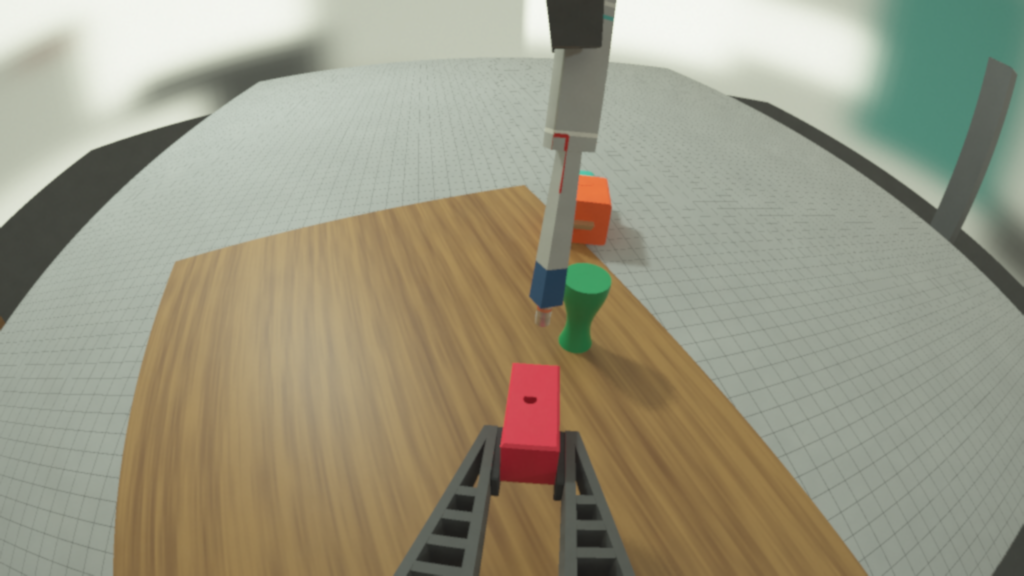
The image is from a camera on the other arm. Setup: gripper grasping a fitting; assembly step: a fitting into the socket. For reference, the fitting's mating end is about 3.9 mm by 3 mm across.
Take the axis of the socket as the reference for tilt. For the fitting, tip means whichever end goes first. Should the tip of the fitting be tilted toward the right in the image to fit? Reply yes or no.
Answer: yes
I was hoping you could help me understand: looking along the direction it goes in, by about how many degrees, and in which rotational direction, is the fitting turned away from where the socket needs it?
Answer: 29.9° counterclockwise
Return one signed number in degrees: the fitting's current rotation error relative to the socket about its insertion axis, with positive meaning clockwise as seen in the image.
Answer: -29.9
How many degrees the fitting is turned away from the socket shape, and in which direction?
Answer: 29.9° counterclockwise
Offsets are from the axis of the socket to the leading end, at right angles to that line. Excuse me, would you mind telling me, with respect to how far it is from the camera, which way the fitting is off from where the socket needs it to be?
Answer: Too far from the camera
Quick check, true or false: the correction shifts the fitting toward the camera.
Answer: True
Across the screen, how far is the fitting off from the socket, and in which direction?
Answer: 2 mm to the right
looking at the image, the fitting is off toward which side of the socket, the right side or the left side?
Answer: the right side
